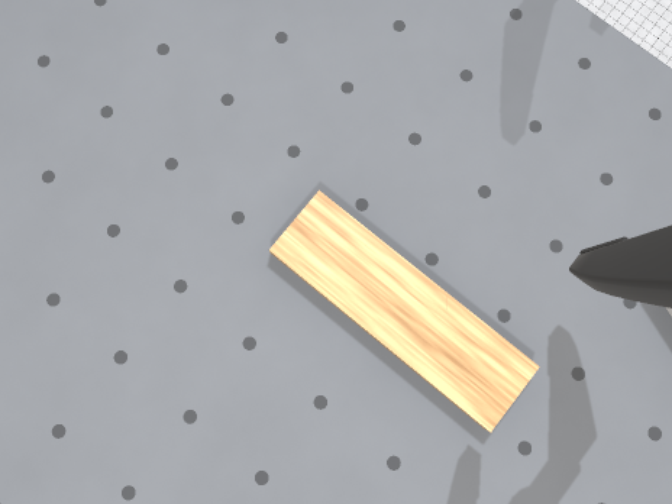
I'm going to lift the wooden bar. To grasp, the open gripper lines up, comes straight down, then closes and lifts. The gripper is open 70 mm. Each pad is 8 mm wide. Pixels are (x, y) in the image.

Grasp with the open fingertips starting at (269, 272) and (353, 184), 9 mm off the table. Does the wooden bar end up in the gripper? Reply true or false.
true
